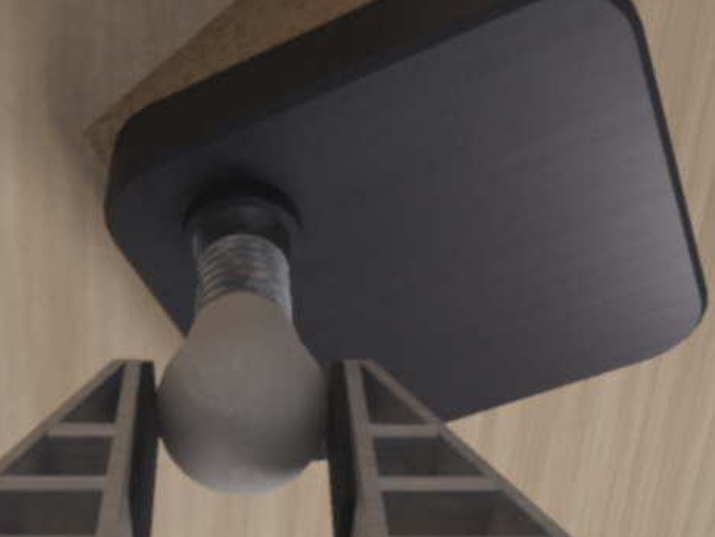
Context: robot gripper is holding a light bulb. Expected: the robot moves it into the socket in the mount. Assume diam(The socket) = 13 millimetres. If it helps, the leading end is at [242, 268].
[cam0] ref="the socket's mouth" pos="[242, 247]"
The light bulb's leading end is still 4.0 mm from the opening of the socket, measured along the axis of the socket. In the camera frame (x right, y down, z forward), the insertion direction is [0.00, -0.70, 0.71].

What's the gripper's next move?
It's lined up and straight, so push it straight in.
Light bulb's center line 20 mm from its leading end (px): [242, 379]
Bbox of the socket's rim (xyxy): [192, 206, 291, 285]
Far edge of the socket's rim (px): [242, 285]
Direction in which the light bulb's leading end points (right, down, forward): [0.00, -0.70, 0.71]
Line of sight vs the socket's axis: 37.8 degrees
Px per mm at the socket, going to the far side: 6.1
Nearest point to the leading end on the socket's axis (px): [242, 266]
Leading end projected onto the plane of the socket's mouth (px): [243, 249]
